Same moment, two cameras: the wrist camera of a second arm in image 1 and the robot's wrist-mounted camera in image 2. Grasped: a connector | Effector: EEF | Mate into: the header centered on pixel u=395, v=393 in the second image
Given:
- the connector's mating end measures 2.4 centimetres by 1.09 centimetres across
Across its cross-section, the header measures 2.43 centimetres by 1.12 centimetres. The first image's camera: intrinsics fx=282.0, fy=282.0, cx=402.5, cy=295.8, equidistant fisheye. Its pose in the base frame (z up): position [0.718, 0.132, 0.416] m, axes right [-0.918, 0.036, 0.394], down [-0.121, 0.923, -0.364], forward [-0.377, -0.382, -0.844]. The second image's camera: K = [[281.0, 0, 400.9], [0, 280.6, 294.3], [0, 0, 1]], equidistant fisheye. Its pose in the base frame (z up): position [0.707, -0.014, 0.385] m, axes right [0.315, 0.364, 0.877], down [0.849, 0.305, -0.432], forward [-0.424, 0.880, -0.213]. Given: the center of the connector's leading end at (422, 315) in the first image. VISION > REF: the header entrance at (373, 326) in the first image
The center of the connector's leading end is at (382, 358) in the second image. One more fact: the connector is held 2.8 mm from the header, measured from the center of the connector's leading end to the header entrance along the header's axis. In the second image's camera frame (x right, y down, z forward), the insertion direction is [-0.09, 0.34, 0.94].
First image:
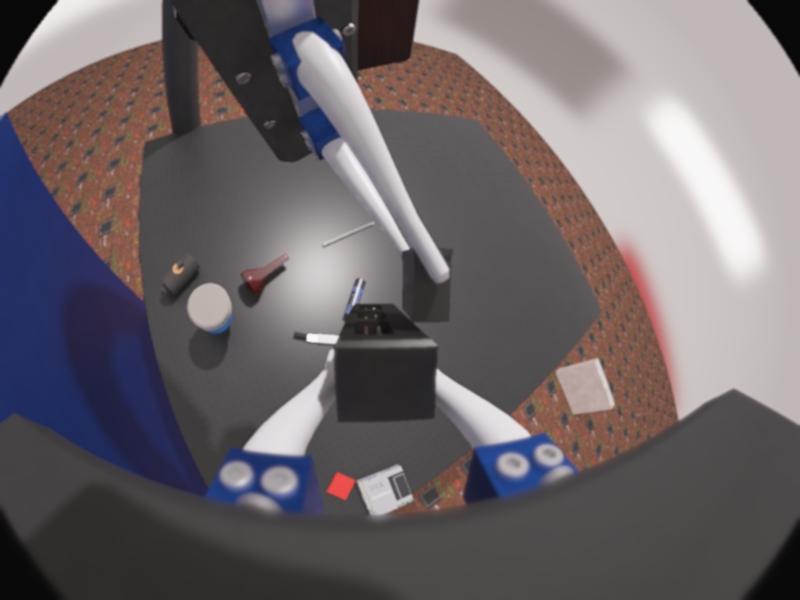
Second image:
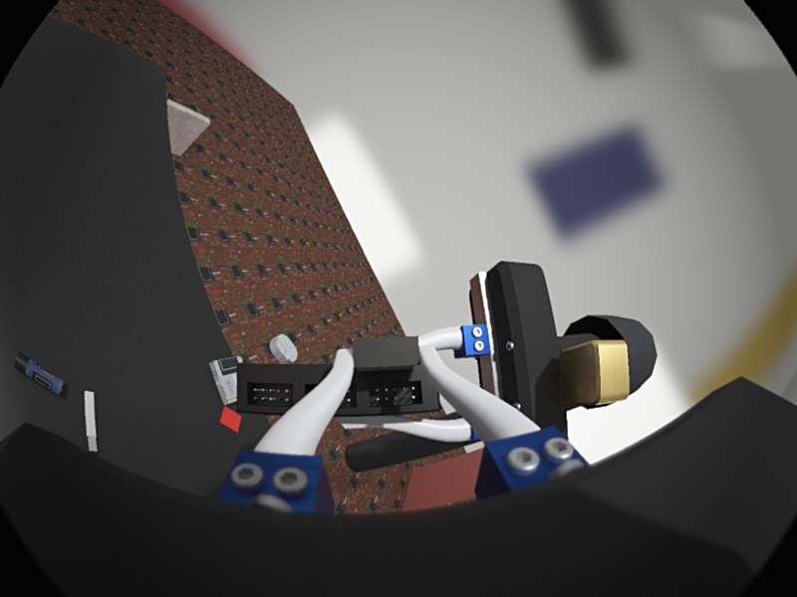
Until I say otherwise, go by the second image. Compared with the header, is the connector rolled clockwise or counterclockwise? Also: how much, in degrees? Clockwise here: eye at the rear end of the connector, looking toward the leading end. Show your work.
Across its leading end, its midline runs from (356, 359) to (408, 357)
Matched to the header, that would run from (356, 359) to (408, 357)
So it's rolled about 0°
=> 0°
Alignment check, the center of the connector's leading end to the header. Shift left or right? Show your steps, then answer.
Leading end at (382, 358), header at (395, 393)
Gap along the axis ≈ 2.8 mm
Pushed straight in, it lands at (382, 359)
Its miss has a component of 13.5 px left
Scale that way ≈ 2.17 px/mm
Offset = 13.5 / 2.17 = 6.2 mm
=> Right
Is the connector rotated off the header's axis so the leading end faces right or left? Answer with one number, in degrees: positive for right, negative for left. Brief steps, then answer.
Leading end at (382, 358)
20 mm back along its center line: (386, 352)
If it were straight, that would be at (383, 352)
The difference has a component of 2.5 px right
At about 2.58 px/mm, that's 2.5 / 2.58 = 1.0 mm
Its rear end leans asin(1.0 / 20) = 3° that way, so its leading end points left
=> -3
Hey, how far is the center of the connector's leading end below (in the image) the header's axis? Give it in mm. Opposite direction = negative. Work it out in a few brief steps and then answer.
Leading end at (382, 358), header at (395, 393)
Gap along the axis ≈ 2.8 mm
Pushed straight in, it lands at (382, 359)
Its miss has a component of 34.6 px up in the image
Scale that way ≈ 2.13 px/mm
Offset = 34.6 / 2.13 = 16.2 mm
=> -16.2
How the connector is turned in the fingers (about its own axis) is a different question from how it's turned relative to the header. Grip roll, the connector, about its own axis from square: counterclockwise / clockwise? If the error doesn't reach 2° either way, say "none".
none
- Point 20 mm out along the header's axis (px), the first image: (373, 261)
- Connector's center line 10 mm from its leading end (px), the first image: (423, 285)
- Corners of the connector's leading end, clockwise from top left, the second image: (356, 347), (407, 345), (409, 368), (356, 371)
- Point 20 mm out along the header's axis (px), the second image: (399, 394)
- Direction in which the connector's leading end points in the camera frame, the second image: [-0.14, 0.34, 0.93]
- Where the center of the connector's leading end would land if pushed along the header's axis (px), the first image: (422, 323)
